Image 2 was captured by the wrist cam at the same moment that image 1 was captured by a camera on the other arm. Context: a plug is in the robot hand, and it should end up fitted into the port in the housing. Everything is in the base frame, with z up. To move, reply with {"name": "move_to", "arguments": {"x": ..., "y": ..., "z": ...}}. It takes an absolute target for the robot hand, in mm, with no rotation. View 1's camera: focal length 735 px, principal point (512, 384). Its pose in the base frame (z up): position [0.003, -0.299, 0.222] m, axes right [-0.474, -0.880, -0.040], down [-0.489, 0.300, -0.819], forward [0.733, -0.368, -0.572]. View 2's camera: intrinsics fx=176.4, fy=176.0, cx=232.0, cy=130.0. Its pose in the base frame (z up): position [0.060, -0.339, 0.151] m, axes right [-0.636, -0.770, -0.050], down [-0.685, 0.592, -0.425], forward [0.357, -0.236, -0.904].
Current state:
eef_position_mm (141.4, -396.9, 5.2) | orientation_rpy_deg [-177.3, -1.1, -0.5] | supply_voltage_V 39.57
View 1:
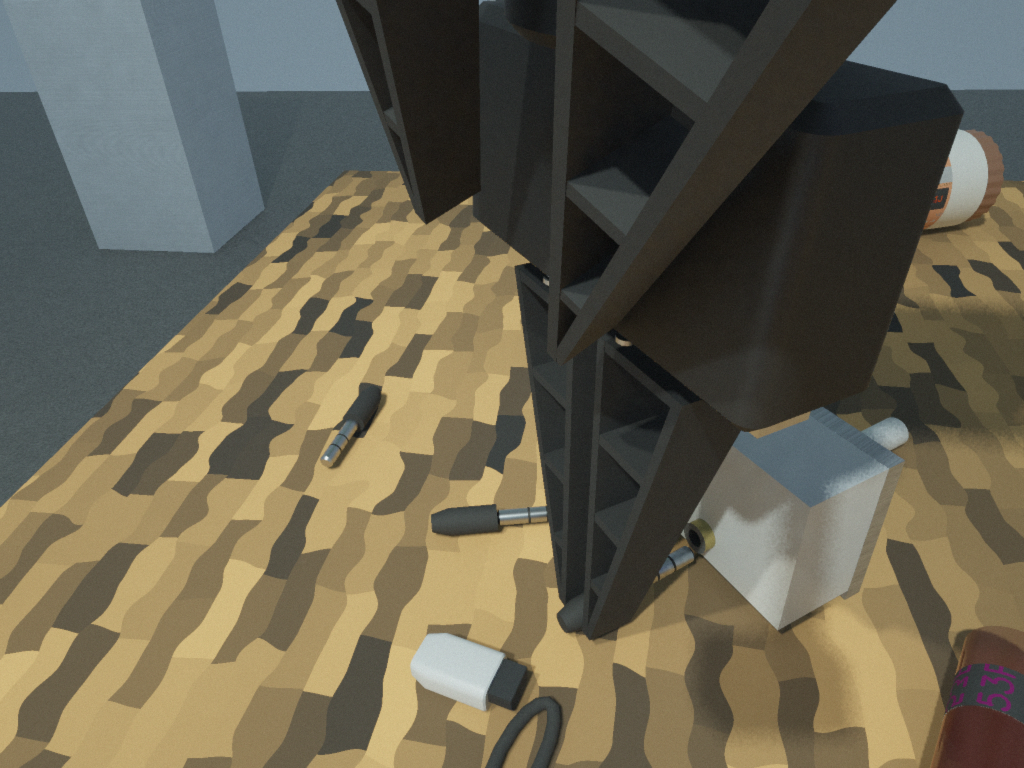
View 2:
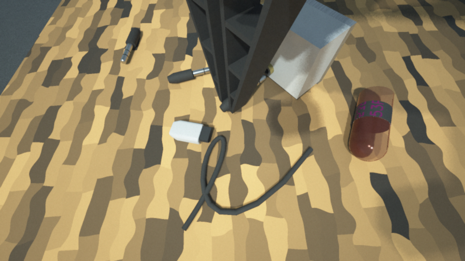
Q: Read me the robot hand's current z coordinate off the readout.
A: 5.2 mm
